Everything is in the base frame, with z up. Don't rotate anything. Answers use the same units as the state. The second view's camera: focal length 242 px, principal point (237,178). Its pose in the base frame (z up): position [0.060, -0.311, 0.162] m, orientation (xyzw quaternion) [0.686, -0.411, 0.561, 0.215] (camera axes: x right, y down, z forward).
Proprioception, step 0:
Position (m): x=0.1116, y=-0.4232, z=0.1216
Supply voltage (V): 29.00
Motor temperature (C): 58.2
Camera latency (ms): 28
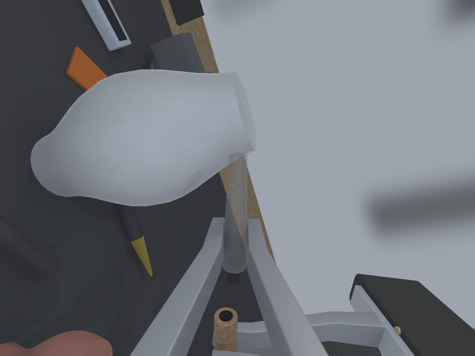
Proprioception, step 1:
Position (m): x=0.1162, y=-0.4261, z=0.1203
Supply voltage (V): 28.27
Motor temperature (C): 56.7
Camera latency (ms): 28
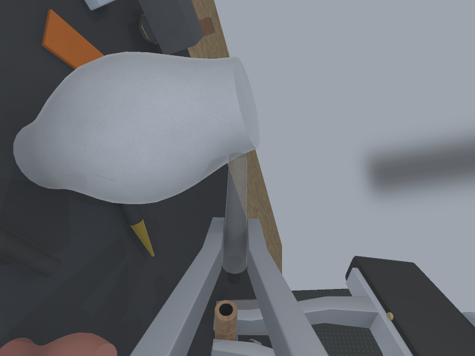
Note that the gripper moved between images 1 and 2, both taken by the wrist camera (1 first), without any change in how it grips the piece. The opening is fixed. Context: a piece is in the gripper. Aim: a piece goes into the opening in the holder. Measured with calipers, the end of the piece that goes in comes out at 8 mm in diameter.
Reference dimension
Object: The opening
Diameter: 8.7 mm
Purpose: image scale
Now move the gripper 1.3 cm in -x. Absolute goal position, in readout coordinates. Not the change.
x=0.1032, y=-0.4261, z=0.1203
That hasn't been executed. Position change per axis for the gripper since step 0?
x=0.0046, y=-0.0029, z=-0.0013
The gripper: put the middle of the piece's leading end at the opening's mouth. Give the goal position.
x=0.1034, y=-0.4453, z=0.1089
